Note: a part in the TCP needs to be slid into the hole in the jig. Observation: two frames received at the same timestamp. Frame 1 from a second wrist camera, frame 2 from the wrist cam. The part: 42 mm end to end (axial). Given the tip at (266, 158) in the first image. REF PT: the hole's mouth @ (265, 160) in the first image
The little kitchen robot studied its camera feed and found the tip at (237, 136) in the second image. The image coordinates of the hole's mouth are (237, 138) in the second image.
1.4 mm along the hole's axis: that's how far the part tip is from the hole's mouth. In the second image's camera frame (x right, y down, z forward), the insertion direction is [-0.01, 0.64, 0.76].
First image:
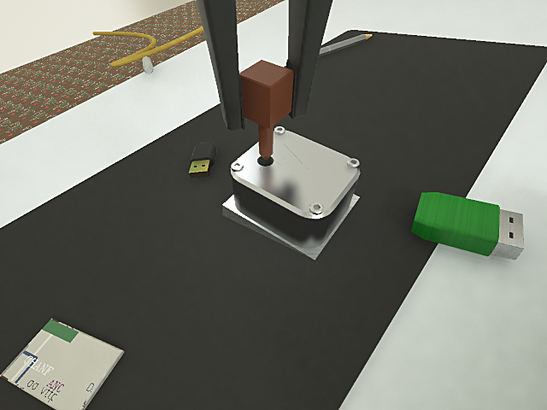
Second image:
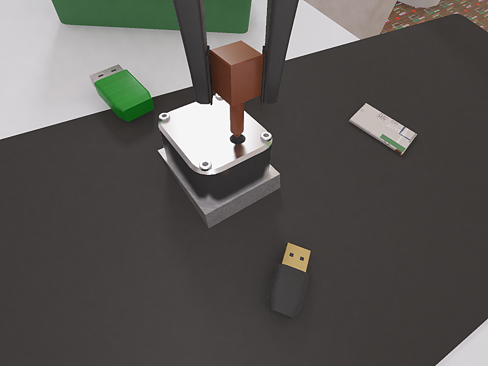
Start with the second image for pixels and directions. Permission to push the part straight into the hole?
Yes. It's lined up and straight, so guide it straight in.
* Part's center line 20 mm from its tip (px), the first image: (265, 122)
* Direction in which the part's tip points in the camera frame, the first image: [-0.01, 0.64, 0.76]
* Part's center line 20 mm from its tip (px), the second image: (236, 101)
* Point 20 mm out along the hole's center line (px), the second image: (237, 104)
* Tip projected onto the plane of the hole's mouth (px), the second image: (237, 138)
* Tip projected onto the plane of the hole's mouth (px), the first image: (266, 160)

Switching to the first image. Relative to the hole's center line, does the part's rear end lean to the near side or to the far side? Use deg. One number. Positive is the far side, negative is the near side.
0
